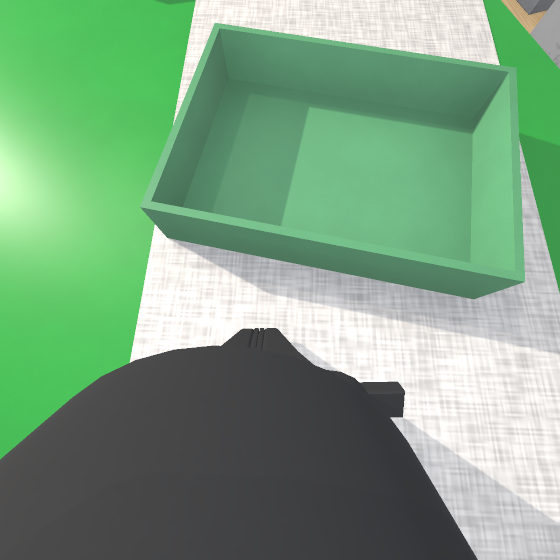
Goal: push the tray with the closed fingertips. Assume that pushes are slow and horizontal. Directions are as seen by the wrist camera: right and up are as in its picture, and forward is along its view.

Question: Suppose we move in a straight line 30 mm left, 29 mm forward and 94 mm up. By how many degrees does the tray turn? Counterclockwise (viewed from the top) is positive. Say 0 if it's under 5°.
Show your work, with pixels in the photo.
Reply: The push goes from [259, 332] to [213, 167].
In the photo, it goes mostly up.
The center of mass is at [336, 162]. Projected to the push's height, it's at [334, 168].
The push's line passes left of the center of mass.
Pushing up, left of the center of mass, turns it clockwise.
Answer: -26
